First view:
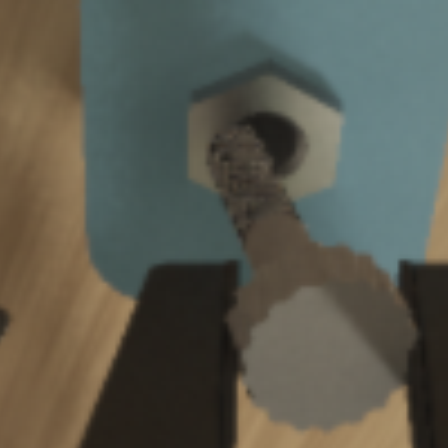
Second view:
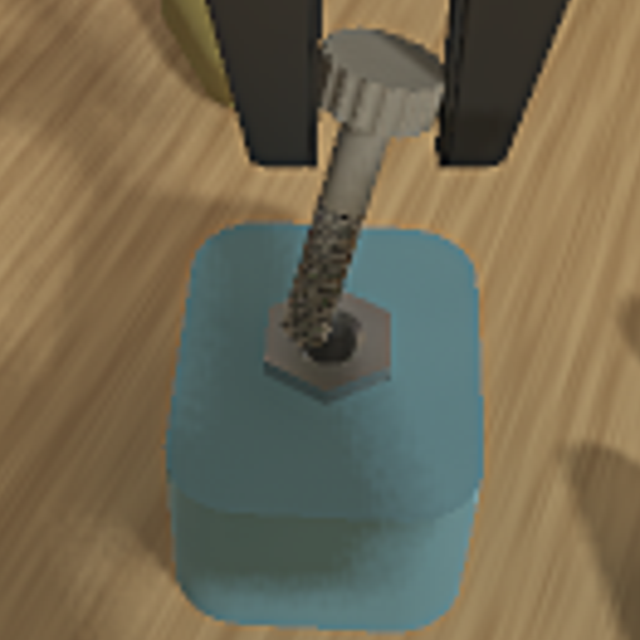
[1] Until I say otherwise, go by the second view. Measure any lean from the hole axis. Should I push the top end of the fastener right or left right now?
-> Left
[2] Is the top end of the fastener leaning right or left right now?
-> Right
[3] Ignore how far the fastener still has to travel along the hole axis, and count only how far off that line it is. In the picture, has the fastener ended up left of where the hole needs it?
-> Yes
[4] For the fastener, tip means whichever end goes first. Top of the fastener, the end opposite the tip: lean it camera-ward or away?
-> Camera-ward
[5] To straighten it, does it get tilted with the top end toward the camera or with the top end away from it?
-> Top toward
